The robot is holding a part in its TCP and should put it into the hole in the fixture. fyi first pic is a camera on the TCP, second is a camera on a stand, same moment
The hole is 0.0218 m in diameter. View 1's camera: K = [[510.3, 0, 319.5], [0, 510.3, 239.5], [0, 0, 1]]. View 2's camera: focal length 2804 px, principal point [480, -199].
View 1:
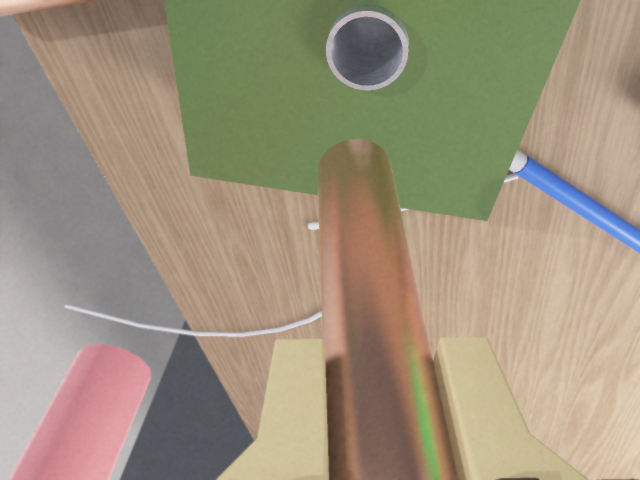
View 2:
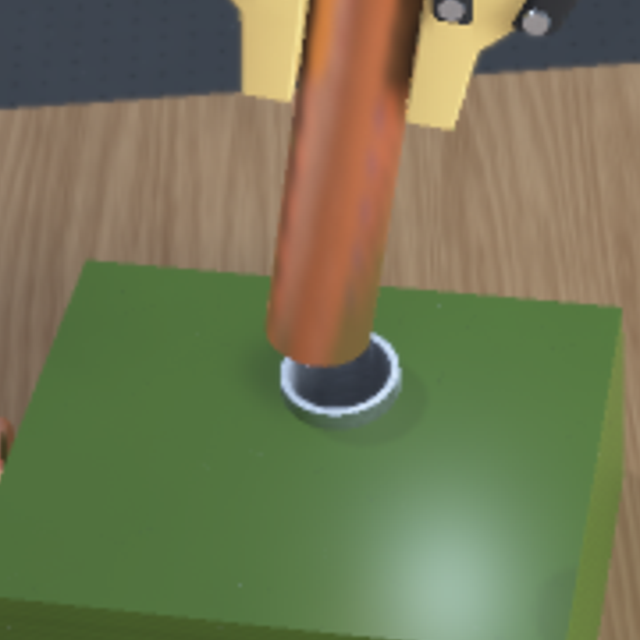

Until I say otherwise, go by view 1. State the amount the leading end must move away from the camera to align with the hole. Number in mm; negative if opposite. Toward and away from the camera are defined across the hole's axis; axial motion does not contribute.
-20

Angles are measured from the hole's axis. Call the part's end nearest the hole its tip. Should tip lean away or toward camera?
toward

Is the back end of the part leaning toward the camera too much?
Yes

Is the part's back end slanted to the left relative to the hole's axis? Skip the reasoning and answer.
no

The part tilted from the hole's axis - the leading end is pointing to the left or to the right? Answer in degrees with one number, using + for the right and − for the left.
-9.6

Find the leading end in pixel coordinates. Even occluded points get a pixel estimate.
[353, 168]

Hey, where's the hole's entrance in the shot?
[366, 52]

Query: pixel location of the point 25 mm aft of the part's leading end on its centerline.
[360, 225]

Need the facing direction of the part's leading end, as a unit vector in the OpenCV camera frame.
[-0.02, -0.68, 0.73]

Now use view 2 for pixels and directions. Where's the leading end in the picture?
[317, 333]

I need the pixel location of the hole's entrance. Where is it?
[339, 370]

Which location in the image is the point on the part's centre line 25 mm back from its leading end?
[331, 238]

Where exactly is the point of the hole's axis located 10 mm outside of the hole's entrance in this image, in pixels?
[336, 336]

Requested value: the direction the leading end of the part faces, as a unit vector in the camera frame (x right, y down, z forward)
[-0.14, 0.83, 0.53]

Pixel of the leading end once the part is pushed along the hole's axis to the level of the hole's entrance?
[328, 442]

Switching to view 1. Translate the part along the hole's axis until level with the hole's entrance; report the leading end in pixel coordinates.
[364, 111]
